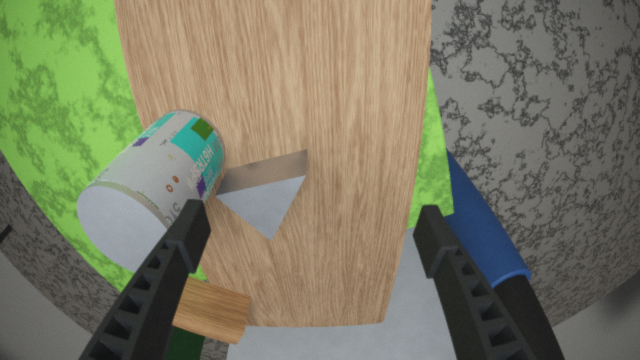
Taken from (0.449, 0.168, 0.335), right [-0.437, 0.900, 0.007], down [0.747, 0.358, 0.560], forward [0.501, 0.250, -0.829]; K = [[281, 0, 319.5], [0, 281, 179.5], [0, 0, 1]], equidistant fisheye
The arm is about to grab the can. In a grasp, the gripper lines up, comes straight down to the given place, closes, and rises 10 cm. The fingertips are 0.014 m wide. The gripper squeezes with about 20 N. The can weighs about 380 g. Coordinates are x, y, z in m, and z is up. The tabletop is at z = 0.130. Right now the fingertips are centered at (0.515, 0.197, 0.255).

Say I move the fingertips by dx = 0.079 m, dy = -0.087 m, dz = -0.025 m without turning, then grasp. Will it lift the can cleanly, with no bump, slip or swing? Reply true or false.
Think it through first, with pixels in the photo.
Open fingertips: (88, 222) and (190, 233)
Their height above the table: 0.100 m
Way in: clear.
The fingers overlap it by 0.010 m from their tips.
Width at the pads: 0.073 m
Once gripped, the pads press on it head-on.
Weight: about 380 g
Center of mass: (159, 184), 0.002 m horizontally from the middle of where it's gripped
The pads can hold that.
Answer: true

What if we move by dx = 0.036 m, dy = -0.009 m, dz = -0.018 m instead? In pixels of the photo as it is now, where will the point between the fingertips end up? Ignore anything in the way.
(267, 237)

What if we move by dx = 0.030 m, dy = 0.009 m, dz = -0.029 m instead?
(305, 227)

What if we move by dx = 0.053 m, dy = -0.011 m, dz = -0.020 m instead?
(253, 253)

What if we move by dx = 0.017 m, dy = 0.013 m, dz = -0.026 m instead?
(321, 216)
